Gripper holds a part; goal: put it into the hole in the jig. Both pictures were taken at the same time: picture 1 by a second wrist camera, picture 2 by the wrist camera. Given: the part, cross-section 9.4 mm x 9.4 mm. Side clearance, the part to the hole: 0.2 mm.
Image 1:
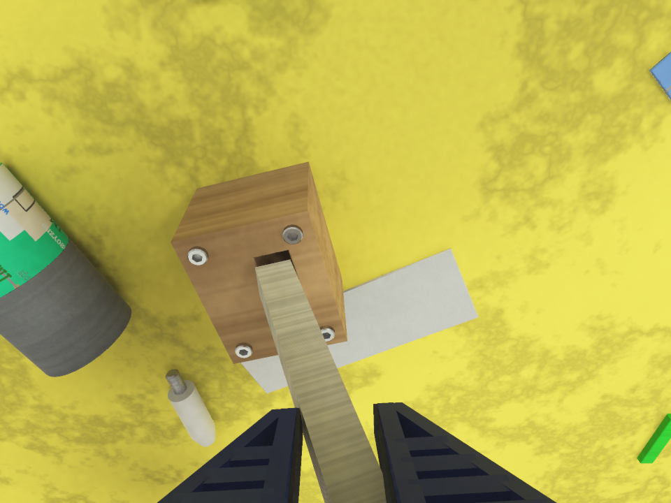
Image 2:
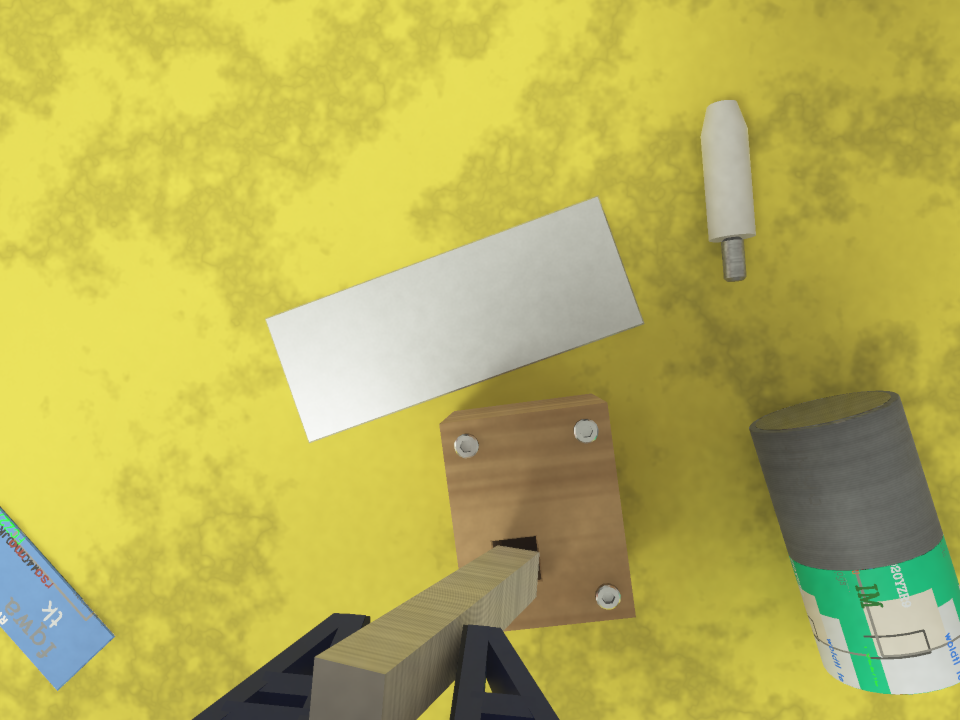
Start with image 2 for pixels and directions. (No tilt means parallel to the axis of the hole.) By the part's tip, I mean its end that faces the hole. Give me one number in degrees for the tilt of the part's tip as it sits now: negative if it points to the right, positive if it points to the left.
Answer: -16°
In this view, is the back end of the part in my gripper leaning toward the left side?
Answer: Yes
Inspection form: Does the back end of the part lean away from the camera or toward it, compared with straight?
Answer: The back end leans 5° toward the camera.
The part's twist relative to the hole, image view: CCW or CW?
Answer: CW
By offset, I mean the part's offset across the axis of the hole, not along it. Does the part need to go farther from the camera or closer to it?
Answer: Closer to the camera, by 0.6 mm.
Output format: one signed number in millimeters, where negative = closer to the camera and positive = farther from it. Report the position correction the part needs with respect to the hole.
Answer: -0.6
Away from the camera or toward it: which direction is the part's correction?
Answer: Toward the camera.
